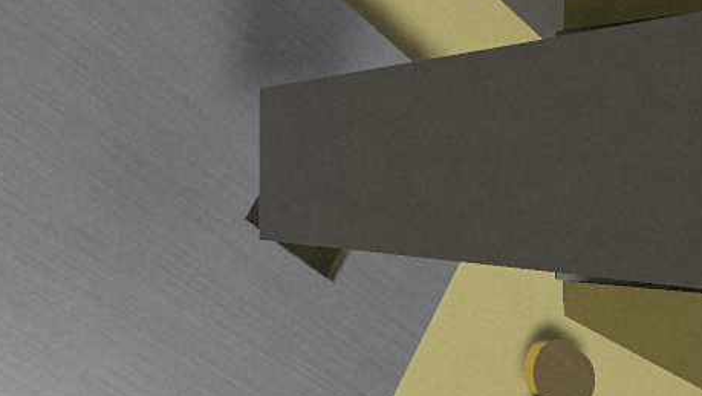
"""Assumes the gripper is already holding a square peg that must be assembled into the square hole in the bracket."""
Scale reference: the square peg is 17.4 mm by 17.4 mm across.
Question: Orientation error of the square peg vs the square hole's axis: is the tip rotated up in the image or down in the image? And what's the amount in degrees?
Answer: Up, 1°

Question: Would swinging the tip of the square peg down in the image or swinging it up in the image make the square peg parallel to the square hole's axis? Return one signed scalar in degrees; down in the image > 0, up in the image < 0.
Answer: 1

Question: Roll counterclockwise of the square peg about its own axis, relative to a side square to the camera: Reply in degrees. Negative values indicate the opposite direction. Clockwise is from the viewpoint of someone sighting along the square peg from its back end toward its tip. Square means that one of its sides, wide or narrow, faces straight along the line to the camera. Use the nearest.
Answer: -2

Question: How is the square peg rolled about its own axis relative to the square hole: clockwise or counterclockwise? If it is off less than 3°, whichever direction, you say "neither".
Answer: Counterclockwise

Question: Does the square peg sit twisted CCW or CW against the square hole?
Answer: It sits twisted 34° CCW.

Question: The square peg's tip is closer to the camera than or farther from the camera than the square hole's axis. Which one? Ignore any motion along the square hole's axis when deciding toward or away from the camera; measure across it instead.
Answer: Closer

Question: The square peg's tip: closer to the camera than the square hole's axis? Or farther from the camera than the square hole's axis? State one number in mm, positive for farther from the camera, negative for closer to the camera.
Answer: -15

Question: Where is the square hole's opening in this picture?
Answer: [318, 201]

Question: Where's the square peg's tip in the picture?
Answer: [324, 164]

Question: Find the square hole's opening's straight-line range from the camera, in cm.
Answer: 15.1 cm

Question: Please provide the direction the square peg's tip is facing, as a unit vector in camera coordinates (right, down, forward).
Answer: [-0.53, 0.00, 0.85]

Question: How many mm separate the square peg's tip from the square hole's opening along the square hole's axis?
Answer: 27 mm

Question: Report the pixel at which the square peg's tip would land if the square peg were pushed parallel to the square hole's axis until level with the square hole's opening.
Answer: [226, 170]

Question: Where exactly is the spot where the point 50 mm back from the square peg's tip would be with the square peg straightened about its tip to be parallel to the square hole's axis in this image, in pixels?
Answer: [655, 144]
